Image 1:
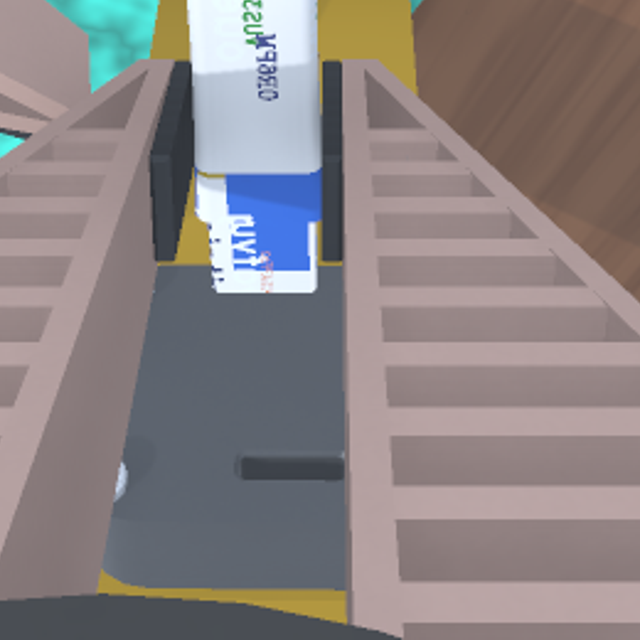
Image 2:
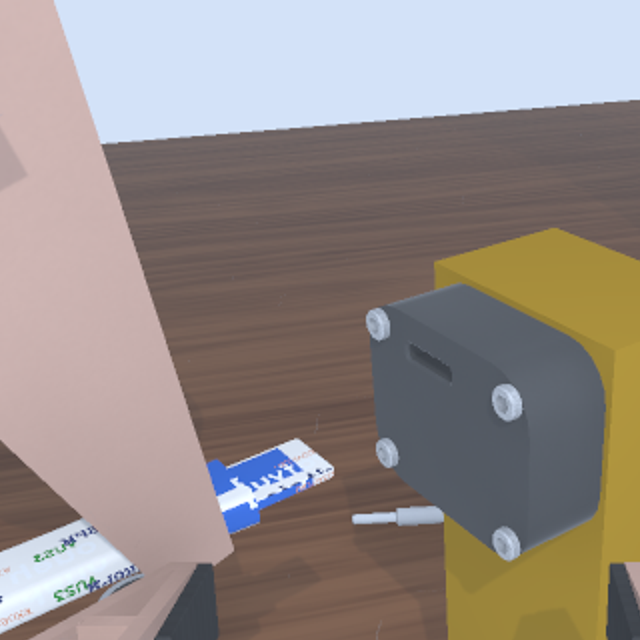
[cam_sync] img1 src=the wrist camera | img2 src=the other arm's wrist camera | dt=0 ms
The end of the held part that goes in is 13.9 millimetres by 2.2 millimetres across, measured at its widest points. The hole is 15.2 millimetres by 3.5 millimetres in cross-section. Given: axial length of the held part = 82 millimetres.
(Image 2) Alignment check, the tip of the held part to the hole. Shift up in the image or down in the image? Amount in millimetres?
up, 10 mm
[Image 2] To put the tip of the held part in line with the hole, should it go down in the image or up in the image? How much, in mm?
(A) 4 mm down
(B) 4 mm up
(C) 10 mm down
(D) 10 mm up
D
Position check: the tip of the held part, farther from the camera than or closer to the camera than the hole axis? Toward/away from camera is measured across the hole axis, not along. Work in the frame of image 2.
farther
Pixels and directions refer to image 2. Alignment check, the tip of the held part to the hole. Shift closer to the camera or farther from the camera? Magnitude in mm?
closer, 2 mm
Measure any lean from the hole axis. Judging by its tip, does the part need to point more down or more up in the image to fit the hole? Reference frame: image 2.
down
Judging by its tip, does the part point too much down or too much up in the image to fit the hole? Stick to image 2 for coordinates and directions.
up
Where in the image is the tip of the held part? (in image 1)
(265, 286)
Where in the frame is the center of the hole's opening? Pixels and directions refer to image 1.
(292, 465)
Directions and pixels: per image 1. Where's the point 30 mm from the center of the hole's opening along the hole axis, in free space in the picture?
(292, 339)
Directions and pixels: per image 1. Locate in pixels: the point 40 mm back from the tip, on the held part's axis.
(255, 62)
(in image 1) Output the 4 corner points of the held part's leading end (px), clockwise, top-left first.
(217, 280), (314, 280), (314, 292), (215, 292)
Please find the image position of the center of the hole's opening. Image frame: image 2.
(427, 363)
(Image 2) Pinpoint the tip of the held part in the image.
(315, 456)
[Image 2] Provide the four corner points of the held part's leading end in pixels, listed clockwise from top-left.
(297, 438), (333, 466), (334, 476), (298, 447)
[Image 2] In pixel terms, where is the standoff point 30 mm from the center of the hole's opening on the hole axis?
(295, 409)
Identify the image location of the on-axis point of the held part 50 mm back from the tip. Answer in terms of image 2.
(50, 569)
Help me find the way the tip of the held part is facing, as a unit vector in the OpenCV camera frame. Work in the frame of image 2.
[0.79, -0.36, 0.50]
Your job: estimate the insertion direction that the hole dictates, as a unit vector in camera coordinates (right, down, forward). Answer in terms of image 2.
[0.80, -0.32, 0.51]
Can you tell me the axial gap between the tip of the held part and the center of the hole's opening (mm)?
29 mm
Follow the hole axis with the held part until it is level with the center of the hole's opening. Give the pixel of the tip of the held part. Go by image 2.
(440, 409)
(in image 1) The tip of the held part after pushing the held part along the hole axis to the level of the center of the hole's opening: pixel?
(267, 408)
